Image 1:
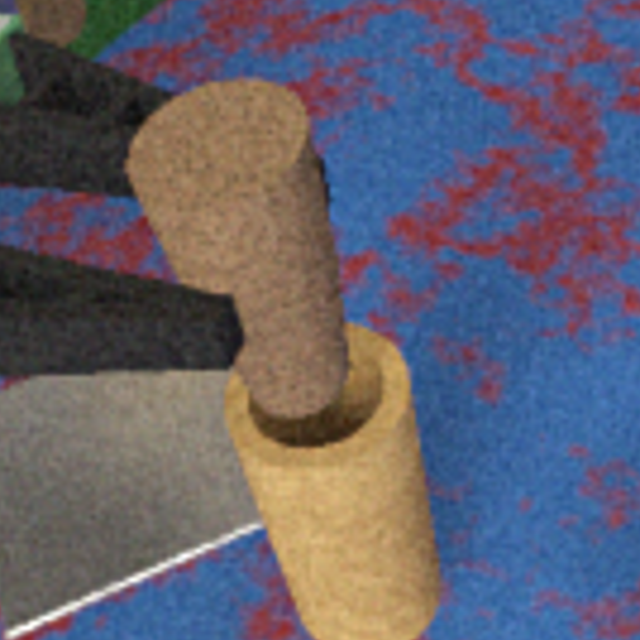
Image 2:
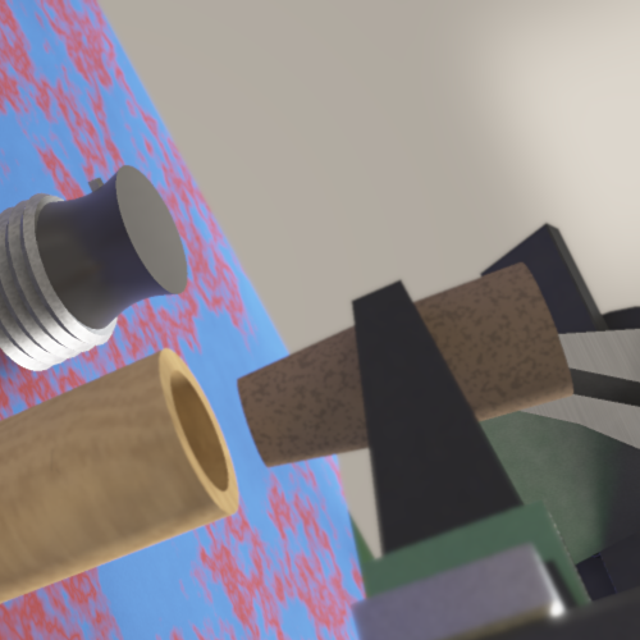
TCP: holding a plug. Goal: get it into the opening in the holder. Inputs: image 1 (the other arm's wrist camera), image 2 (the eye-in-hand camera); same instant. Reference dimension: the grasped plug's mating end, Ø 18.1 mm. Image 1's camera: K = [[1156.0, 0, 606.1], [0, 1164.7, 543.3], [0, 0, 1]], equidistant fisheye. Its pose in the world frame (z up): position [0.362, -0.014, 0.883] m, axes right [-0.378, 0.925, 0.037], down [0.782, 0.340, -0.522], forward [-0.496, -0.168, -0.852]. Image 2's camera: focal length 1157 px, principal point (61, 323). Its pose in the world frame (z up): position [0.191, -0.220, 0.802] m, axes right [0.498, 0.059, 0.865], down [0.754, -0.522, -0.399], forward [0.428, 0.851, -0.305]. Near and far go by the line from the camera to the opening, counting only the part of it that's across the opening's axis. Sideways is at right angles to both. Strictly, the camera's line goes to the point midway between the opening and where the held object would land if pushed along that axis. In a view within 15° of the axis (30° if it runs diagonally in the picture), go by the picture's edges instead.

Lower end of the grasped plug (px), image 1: (299, 372)
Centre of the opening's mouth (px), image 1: (315, 391)
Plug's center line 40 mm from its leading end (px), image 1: (220, 153)
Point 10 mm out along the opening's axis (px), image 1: (303, 343)
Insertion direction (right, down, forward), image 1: [-0.04, 0.52, 0.85]
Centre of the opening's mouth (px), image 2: (200, 429)
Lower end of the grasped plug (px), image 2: (253, 422)
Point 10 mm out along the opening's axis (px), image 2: (263, 404)
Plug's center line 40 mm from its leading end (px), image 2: (532, 332)
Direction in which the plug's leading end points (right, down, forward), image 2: [-0.91, 0.33, 0.25]
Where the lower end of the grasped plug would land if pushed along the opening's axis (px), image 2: (208, 441)
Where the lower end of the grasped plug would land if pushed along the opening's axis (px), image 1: (308, 407)
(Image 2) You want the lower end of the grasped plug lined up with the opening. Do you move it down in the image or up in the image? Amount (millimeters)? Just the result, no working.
Up, 1.9 mm
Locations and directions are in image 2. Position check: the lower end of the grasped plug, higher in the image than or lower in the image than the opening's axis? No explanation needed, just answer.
Lower
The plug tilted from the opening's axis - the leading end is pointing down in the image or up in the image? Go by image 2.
Up
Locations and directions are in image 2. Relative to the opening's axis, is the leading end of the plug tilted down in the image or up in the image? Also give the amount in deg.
Up, 4°
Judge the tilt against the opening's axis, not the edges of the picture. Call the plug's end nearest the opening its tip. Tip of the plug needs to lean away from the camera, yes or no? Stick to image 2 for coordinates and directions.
Yes
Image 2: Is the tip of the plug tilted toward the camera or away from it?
toward
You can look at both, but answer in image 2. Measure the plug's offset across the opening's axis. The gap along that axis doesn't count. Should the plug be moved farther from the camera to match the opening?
No
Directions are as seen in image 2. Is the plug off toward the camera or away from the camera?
away from the camera
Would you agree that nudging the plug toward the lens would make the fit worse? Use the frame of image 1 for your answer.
Yes
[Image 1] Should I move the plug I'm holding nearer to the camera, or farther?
I should move it farther.
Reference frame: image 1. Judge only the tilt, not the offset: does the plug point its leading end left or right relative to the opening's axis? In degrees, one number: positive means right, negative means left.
3
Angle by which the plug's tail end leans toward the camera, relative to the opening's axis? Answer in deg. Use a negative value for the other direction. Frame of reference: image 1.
5
